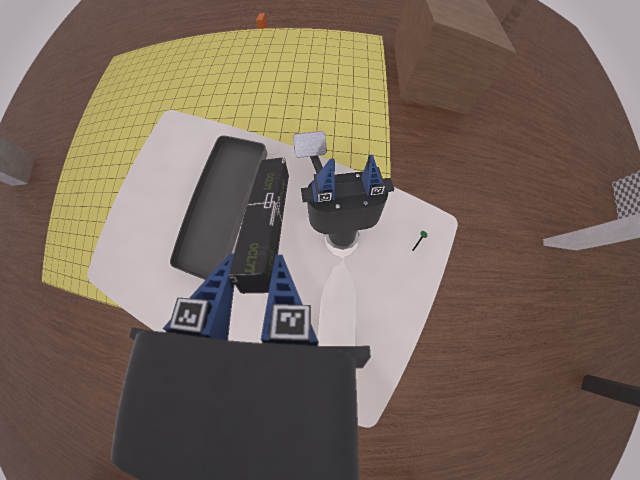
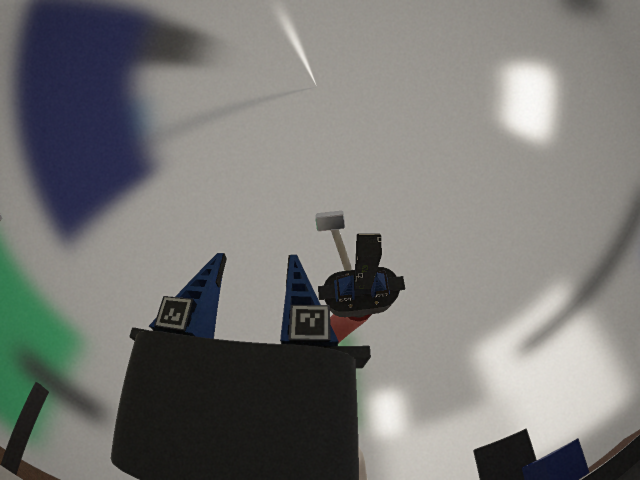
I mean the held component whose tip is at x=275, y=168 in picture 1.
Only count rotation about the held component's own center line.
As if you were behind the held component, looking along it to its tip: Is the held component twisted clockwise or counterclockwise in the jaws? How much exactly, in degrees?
8° counterclockwise

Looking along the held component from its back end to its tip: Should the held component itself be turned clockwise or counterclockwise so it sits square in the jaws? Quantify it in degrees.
8° clockwise
